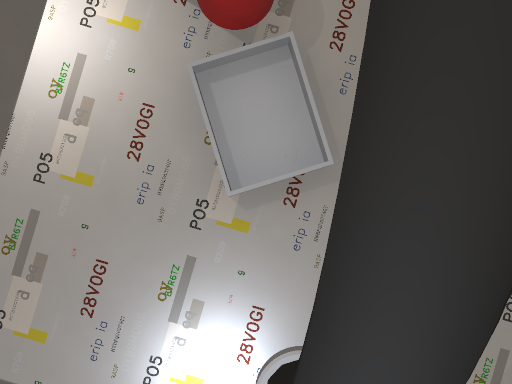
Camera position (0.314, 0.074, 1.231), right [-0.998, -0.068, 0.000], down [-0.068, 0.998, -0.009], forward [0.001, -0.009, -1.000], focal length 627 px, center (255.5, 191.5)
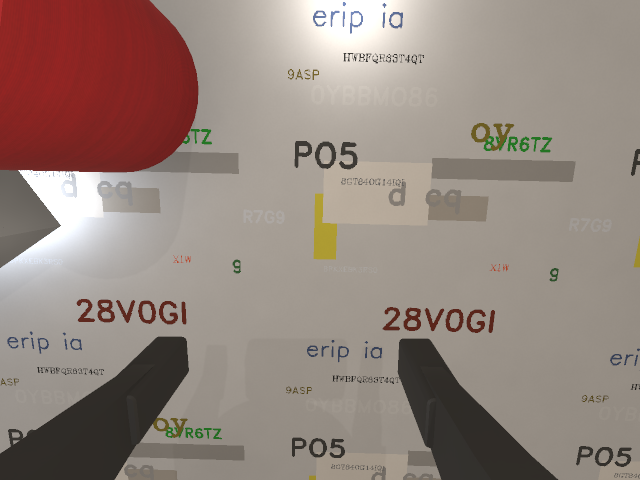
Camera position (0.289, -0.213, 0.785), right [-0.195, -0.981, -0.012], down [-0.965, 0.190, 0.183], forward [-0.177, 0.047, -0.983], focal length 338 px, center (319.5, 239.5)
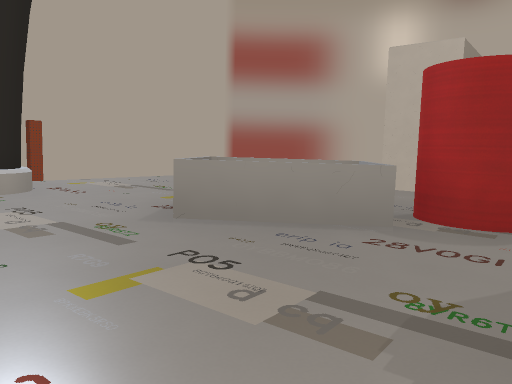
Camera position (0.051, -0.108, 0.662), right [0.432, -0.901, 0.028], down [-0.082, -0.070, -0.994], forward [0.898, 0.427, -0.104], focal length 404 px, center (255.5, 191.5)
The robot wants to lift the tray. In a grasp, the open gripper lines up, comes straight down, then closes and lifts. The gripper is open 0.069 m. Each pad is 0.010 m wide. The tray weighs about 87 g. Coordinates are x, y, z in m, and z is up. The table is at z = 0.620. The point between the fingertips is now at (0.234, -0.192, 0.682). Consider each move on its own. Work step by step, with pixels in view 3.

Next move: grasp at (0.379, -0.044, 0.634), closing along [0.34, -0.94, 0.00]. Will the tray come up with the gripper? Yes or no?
Open fingertips: (316, 186) and (404, 189)
Their height above the table: 0.014 m
Way in: a finger hits the tray at (305, 159).
Answer: No

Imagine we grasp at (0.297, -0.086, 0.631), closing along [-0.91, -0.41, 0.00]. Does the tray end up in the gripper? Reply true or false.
Open fingertips: (428, 217) and (386, 200)
Their height above the table: 0.011 m
Way in: a finger hits the tray at (377, 163).
Answer: false

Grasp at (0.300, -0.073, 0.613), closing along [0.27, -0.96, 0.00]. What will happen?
Open fingertips: (321, 231) and (440, 239)
Their height above the table: -0.007 m
Way in: a finger hits the mug at (473, 57).
Answer: A finger hits the mug on the way in.
